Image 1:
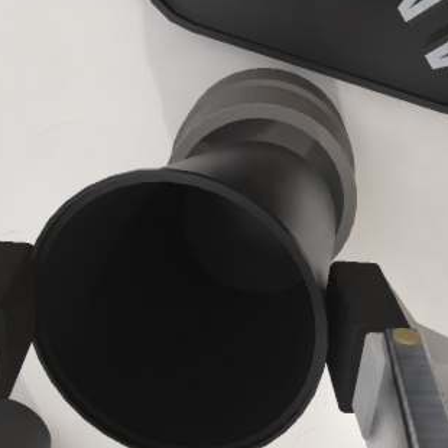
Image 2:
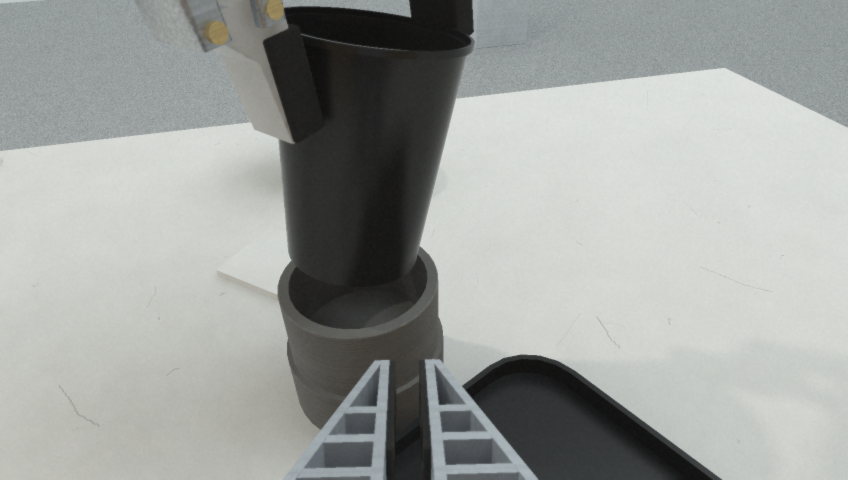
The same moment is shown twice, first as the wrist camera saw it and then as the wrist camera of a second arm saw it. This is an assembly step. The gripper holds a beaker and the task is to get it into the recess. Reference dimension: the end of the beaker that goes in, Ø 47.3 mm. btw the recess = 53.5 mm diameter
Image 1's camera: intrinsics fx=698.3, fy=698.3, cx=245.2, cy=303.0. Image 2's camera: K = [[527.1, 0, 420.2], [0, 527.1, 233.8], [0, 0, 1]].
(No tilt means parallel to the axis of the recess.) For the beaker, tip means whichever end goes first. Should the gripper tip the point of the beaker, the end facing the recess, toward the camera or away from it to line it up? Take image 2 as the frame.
Away from it
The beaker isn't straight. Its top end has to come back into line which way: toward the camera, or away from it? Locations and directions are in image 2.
toward
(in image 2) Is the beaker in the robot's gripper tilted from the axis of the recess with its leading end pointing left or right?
left
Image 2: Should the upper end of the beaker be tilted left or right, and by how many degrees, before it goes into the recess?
Left, 10 degrees
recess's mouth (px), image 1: [258, 204]
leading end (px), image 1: [256, 221]
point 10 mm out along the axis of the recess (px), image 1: [257, 214]
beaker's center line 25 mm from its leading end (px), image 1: [235, 246]
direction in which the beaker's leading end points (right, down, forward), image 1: [0.23, -0.37, 0.90]
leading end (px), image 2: [353, 249]
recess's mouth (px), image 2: [358, 277]
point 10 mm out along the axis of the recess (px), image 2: [355, 257]
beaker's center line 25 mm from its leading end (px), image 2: [358, 188]
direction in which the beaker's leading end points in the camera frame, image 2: [-0.13, 0.86, 0.50]
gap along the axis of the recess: 14 mm
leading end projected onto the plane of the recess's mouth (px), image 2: [357, 277]
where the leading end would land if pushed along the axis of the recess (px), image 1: [257, 206]
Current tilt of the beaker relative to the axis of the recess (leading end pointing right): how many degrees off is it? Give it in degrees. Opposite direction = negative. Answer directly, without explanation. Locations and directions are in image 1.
+11
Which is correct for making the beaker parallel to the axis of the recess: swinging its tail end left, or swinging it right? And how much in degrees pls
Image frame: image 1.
11° right
